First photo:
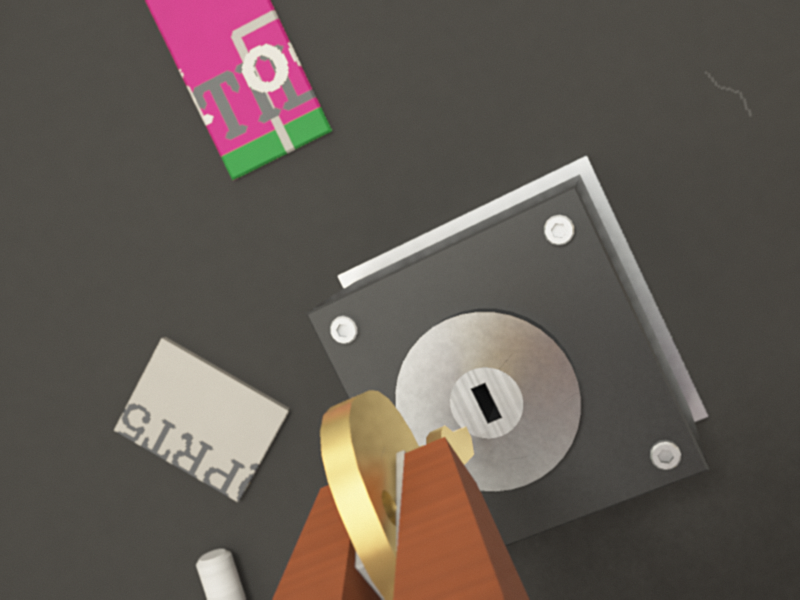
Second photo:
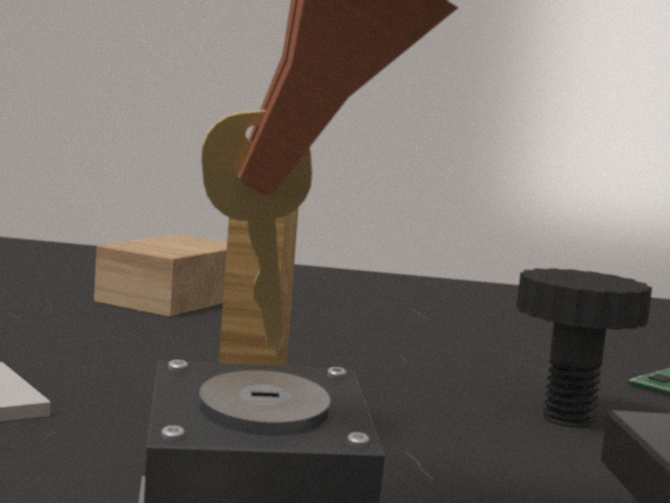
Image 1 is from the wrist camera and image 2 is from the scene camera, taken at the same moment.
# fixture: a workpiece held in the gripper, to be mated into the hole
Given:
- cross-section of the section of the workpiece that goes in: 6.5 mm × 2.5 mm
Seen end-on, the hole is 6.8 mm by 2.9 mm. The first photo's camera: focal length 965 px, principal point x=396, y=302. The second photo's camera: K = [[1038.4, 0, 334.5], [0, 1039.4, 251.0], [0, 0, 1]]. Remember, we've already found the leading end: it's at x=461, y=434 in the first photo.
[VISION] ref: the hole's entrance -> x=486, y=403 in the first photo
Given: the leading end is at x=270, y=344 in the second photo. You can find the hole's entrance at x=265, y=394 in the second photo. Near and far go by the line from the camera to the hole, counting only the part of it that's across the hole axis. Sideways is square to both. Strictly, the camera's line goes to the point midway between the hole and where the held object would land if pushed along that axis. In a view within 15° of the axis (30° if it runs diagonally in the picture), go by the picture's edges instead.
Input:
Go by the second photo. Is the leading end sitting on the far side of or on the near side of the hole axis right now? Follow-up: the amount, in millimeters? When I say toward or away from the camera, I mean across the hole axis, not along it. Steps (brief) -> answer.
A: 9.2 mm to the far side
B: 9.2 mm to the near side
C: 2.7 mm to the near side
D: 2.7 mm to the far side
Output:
The second photo: leading end at x=270, y=344, hole at x=265, y=394
The first photo: leading end at x=461, y=434, hole at x=486, y=403
Let g be the gap along the axis, d the offset away from the second photo's camera, and s the offset to the right in the second photo
s ≈ 0.3 mm
In the second photo it looks 11.8 mm out along the axis: 0.92 g + 0.39 d = 11.8
In the first photo it looks 6.1 mm out along the axis: 0.3 g - 0.63 d + 0.71 s = 6.1
Solving: g = 14.0 mm, d = -2.7 mm
Answer: C

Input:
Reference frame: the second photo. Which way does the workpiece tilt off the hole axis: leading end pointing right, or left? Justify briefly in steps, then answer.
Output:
Leading end at x=270, y=344
50 mm back along its center line: x=254, y=134
If it were straight, that would be at x=288, y=135
The difference has a component of 33.6 px left
At about 4.46 px/mm, that's 33.6 / 4.46 = 7.5 mm
Its tail end leans asin(7.5 / 50) = 9° that way, so its leading end points right
Answer: Right

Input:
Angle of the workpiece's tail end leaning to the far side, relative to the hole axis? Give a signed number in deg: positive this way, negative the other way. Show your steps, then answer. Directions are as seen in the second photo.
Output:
If it were straight, the workpiece would be seen about 70° from end-on
It's seen about 71° from end-on
Its tail end leans 71 - 70 = 1° to the far side, so its leading end points to the near side
Answer: 1

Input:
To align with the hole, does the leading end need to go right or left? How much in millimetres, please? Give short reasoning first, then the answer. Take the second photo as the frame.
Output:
Leading end at x=270, y=344, hole at x=265, y=394
Gap along the axis ≈ 13.9 mm
Pushed straight in, it lands at x=266, y=399
Its miss has a component of 1.3 px right
Scale that way ≈ 4.15 px/mm
Offset = 1.3 / 4.15 = 0.3 mm
Answer: Left, 0.3 mm
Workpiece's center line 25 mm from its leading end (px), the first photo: x=427, y=466
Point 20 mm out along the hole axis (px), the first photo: x=471, y=440
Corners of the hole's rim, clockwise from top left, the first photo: x=470, y=388, x=485, y=382, x=502, y=417, x=487, y=424
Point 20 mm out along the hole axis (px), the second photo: x=271, y=316
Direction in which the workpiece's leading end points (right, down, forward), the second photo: [0.06, 0.97, 0.25]
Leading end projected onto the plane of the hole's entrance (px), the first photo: x=472, y=409

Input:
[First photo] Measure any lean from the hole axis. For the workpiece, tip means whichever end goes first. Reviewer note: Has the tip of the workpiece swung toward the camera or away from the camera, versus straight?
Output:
The tip has swung 7° away from the camera.

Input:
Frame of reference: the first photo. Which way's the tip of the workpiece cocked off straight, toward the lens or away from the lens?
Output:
Away
